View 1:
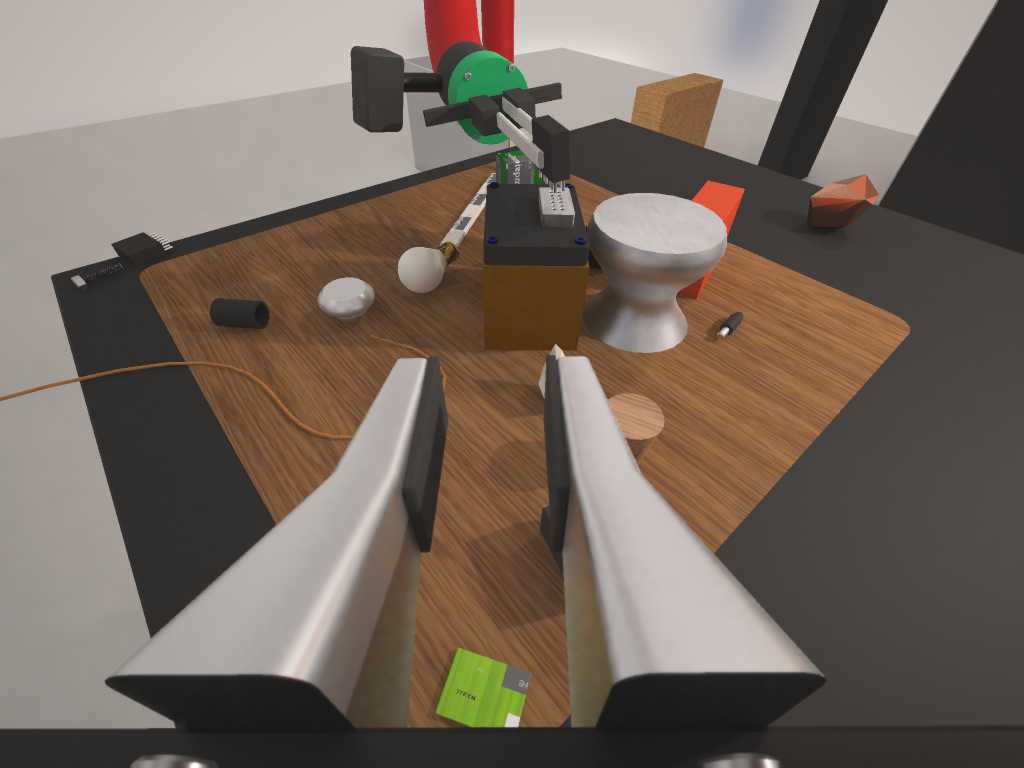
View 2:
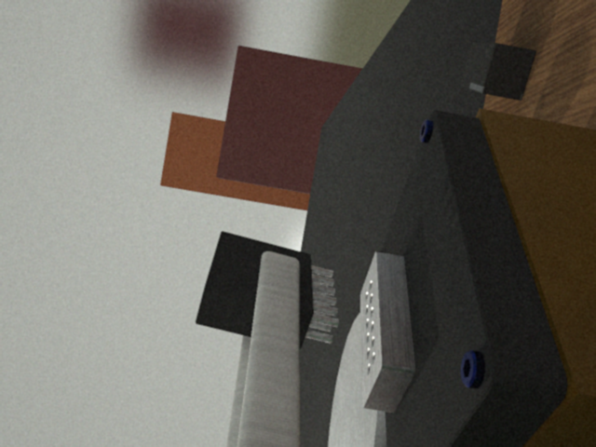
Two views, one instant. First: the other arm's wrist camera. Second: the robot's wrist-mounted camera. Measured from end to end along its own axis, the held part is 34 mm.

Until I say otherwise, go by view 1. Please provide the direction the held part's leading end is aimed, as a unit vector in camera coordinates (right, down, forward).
[0.09, 0.69, 0.72]
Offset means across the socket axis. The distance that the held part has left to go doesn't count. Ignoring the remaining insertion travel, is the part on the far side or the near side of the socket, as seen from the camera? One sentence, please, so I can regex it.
It is on the near side.
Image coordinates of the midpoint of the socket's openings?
x=556, y=200
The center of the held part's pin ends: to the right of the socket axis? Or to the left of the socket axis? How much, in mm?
3.9 mm left
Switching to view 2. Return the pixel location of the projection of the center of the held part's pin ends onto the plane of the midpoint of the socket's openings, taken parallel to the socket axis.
x=373, y=311
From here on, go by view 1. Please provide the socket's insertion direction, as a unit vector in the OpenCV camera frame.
[-0.02, 0.70, 0.71]
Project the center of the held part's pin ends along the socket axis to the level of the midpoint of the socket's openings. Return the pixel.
x=550, y=201
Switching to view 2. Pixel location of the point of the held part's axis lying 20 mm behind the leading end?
x=261, y=286
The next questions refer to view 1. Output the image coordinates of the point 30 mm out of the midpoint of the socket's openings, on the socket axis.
x=560, y=151
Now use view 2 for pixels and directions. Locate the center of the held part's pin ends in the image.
x=331, y=304
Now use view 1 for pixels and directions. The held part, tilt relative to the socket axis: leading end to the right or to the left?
Right
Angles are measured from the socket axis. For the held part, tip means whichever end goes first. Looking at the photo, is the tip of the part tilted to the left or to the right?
To the right.
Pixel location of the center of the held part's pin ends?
x=551, y=183
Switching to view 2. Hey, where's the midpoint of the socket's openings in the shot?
x=369, y=325
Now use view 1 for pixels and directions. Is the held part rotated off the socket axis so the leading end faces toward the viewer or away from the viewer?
Away
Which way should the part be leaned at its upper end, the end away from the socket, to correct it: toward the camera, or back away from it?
Back away from it
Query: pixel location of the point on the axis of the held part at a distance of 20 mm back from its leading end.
x=550, y=150
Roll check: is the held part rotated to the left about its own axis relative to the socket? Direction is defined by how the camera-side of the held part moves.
No
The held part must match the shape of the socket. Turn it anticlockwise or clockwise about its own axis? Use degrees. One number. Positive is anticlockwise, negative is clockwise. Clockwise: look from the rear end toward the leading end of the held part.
-18
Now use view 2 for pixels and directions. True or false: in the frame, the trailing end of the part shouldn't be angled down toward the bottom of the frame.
False
